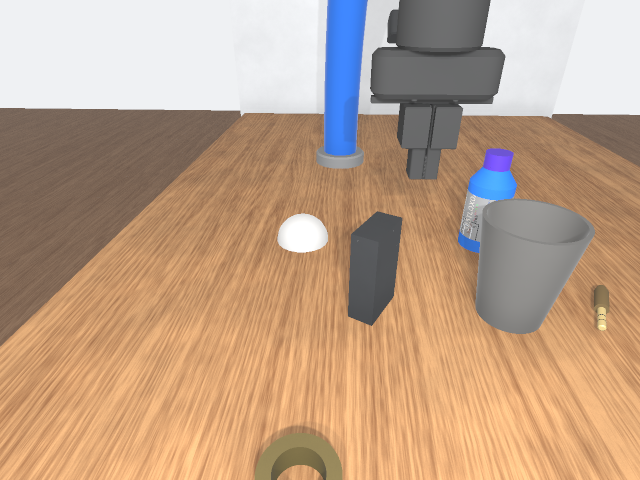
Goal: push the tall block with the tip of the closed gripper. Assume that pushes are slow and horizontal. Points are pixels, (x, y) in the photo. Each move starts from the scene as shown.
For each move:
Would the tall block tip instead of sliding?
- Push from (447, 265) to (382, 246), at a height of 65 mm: Yes
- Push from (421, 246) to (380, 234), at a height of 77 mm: Yes
